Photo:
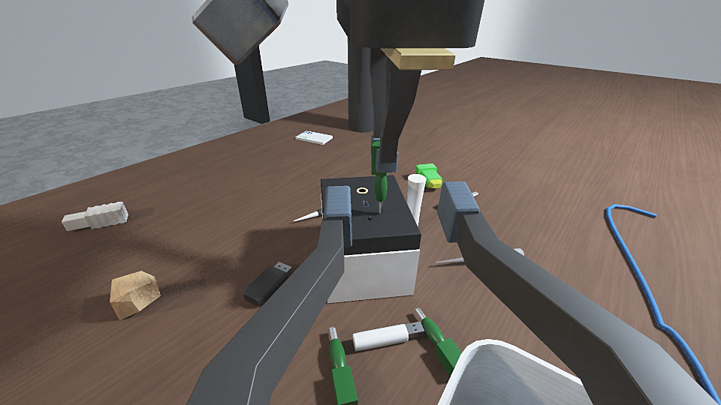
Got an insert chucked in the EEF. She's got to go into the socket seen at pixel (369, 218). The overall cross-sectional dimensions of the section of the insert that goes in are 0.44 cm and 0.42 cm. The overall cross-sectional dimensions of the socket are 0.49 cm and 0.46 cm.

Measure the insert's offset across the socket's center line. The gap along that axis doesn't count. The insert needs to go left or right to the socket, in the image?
Left

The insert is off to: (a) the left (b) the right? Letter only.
b

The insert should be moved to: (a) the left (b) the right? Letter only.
a

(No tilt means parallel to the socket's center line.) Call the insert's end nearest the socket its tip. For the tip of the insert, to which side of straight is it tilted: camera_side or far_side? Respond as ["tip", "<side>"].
["tip", "camera_side"]

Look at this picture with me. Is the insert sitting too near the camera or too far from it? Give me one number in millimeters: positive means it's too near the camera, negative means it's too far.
-6.9 mm

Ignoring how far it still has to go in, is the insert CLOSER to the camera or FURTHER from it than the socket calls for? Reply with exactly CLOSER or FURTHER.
FURTHER

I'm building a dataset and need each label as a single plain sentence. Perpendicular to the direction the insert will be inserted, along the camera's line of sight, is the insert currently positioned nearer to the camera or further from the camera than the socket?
It is positioned further from the camera.
